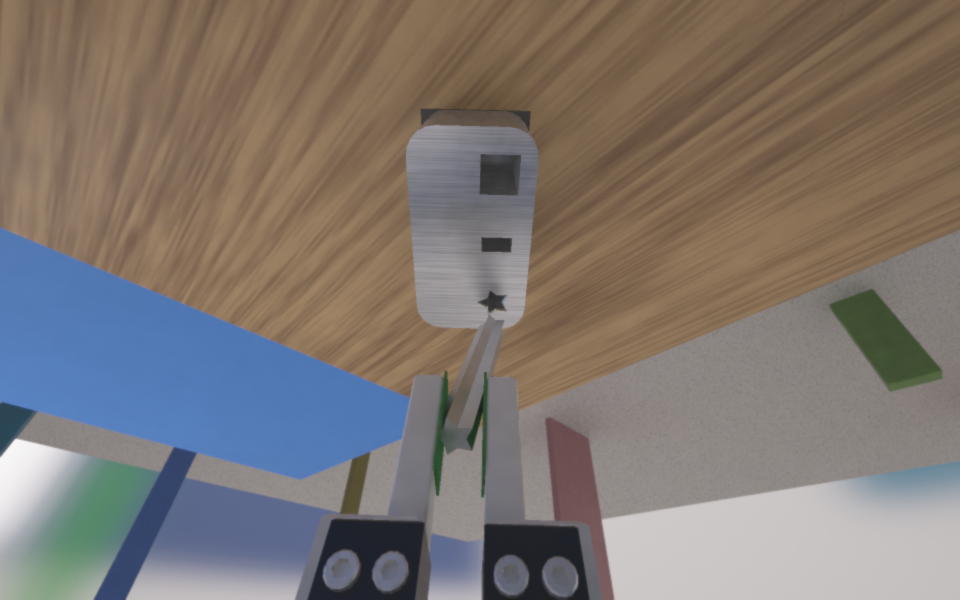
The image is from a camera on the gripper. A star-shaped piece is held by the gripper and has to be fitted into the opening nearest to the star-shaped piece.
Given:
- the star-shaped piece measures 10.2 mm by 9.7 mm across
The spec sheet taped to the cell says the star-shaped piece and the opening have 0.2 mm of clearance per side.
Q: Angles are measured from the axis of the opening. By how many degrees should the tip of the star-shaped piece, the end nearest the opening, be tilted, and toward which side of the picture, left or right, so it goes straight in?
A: 8° to the left
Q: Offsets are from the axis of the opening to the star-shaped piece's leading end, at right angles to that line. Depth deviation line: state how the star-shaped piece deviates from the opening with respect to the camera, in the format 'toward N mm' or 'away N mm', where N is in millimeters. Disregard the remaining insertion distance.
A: away 4 mm
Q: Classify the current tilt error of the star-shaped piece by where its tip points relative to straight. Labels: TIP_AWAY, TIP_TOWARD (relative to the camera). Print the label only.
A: TIP_AWAY
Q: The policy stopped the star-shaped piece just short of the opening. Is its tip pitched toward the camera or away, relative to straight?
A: Its tip is pitched away from the camera.
